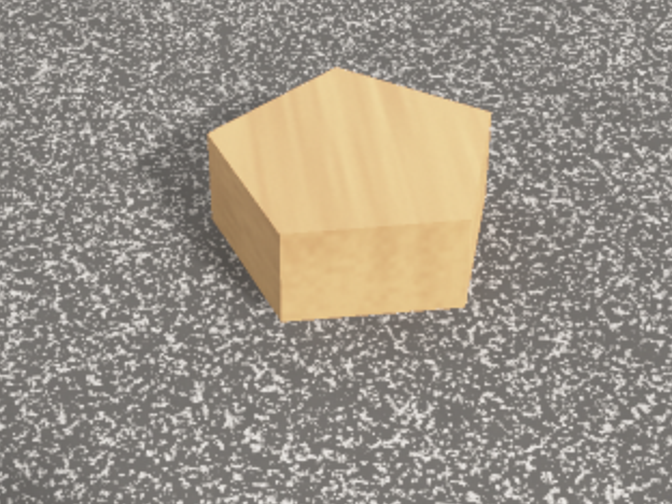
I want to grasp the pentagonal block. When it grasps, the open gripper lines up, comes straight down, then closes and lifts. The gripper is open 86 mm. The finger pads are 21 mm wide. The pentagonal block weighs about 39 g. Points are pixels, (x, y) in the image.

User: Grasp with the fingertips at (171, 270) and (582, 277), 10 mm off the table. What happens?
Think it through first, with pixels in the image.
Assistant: Way in: clear.
The fingers overlap it by 14 mm from their tips.
Width at the pads: 46 mm
Once gripped, the pads press on it about 20° from head-on.
Weight: about 39 g
Center of mass: (356, 193), 24 mm horizontally from the middle of where it's gripped
The pads can hold that.
Answer: It's held firmly, and lifts cleanly.
